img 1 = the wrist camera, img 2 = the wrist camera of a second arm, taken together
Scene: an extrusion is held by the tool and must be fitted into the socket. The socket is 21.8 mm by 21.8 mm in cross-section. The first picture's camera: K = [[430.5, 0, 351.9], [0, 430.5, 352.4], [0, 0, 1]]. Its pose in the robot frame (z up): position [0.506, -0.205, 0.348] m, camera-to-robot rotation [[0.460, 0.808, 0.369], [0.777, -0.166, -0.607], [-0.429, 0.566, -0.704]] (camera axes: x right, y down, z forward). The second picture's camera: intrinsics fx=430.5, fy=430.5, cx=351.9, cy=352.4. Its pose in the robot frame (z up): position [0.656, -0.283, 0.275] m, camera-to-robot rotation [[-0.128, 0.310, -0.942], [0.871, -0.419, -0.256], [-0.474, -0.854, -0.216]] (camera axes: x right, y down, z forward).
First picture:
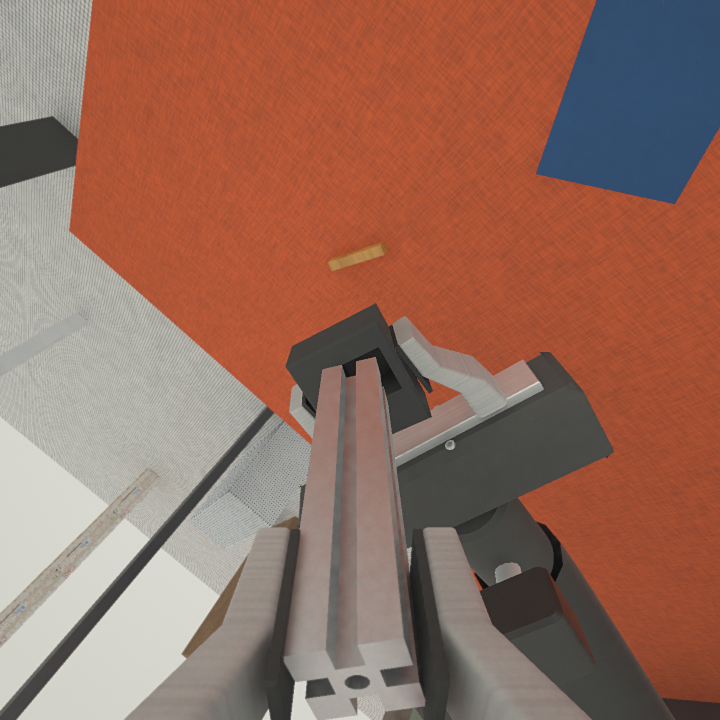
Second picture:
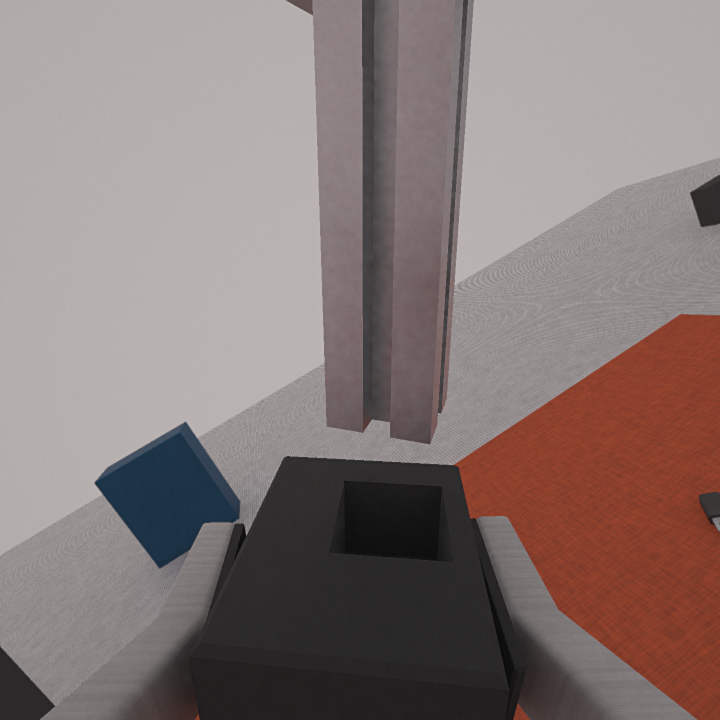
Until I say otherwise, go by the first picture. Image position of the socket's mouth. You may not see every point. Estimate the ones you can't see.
[367, 379]
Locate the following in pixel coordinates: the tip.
[355, 386]
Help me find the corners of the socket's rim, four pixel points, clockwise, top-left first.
[331, 369], [378, 347], [402, 388], [356, 409]
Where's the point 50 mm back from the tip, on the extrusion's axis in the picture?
[356, 480]
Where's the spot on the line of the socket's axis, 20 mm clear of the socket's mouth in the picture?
[368, 404]
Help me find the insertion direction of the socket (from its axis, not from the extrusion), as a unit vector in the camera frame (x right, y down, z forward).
[0.01, -0.42, 0.91]
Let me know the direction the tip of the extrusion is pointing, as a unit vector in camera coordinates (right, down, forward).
[0.00, -0.44, 0.90]
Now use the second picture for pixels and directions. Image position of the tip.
[390, 411]
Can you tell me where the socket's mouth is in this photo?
[391, 515]
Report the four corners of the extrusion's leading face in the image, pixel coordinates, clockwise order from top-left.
[360, 387], [446, 398], [430, 444], [326, 426]
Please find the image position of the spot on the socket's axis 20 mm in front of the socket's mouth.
[394, 426]
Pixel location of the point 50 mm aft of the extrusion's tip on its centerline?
[396, 143]
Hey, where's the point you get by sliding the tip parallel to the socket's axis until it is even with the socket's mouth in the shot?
[388, 489]
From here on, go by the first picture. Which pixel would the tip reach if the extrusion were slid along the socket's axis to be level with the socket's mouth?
[355, 363]
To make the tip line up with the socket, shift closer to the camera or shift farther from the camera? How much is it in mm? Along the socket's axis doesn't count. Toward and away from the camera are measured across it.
Farther, 7.3 mm
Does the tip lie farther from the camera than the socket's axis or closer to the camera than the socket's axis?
Closer
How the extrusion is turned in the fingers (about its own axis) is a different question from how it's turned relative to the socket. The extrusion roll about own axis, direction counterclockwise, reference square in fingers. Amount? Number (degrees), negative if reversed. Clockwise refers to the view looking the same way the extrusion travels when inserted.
14
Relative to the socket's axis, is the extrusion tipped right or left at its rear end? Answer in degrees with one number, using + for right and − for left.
0
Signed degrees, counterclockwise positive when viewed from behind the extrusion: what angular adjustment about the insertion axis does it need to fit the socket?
+14
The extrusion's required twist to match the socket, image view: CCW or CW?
CCW
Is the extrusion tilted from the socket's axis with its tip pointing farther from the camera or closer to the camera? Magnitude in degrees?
Closer, 1°
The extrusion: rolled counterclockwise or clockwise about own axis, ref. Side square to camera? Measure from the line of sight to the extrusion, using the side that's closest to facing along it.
Counterclockwise
